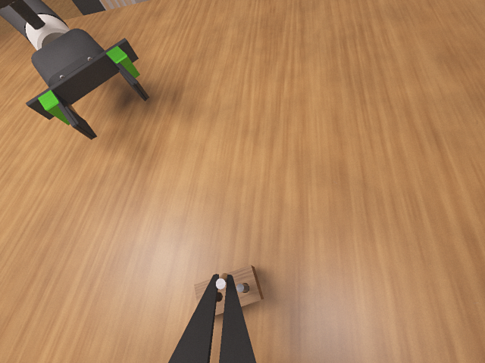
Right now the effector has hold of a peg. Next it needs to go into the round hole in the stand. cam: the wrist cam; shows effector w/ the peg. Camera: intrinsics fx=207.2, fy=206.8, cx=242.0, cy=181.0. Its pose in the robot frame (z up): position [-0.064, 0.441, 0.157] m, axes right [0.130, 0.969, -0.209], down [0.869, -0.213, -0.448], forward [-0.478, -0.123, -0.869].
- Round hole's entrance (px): (218, 296)
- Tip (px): (224, 276)
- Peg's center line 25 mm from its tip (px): (221, 282)
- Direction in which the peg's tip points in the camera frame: [-0.01, 0.32, 0.95]
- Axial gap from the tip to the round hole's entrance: 0.0201 m
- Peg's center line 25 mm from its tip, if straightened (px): (211, 274)
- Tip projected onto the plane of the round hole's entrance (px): (232, 278)
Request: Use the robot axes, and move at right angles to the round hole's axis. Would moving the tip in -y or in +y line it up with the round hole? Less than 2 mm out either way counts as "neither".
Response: -y
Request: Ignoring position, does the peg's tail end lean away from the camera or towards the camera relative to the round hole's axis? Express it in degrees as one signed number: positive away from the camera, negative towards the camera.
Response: -13
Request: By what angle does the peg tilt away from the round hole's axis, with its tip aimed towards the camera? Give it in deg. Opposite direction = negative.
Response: -13
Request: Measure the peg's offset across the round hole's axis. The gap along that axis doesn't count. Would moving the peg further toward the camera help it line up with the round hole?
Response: No
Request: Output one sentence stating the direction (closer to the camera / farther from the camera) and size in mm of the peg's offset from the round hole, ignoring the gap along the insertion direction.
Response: The peg is 9.9 mm closer to the camera.
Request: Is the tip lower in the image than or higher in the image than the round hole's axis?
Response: Higher
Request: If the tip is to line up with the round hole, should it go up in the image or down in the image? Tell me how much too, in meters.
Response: Down, 0.0121 m
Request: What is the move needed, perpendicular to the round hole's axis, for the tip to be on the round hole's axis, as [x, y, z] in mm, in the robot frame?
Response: [10.6, -11.5, 0.0]
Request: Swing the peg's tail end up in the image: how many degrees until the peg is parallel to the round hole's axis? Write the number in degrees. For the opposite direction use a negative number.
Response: 9
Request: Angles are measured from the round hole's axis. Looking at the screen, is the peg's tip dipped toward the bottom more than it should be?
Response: No
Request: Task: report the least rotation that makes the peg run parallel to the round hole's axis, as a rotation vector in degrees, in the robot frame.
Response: [11, -10, 0]
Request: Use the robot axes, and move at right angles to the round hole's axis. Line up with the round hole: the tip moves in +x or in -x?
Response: +x
